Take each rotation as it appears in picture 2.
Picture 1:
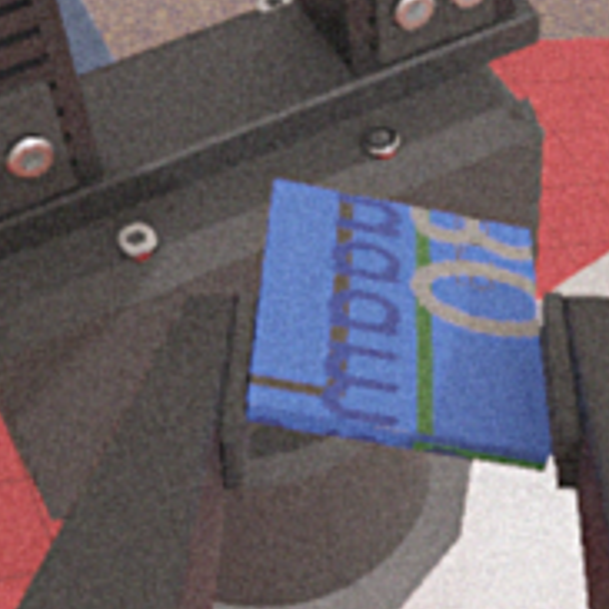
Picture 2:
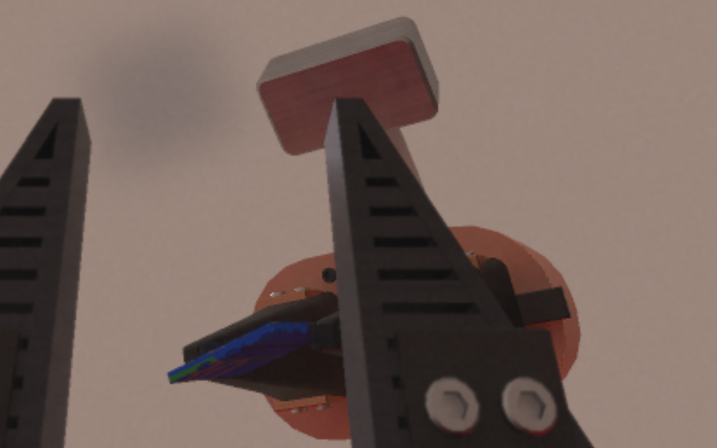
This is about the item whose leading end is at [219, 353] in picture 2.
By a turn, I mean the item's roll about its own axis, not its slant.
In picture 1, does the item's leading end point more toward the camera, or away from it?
Away
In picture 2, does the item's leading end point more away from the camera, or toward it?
Toward
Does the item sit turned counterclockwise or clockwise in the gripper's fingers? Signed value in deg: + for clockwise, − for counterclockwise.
-13
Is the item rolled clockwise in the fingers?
No
